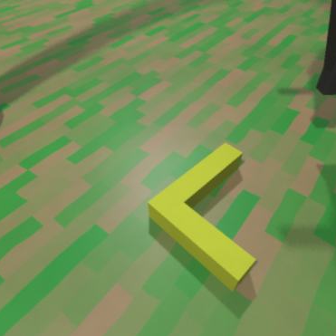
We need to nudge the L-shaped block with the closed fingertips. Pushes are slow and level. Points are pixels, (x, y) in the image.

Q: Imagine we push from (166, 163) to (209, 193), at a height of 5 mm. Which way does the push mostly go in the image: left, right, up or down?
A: right

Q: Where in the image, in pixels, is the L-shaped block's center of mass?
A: (201, 204)

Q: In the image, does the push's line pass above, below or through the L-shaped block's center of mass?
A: Above it

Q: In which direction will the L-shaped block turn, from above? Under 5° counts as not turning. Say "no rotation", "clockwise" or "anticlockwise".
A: clockwise
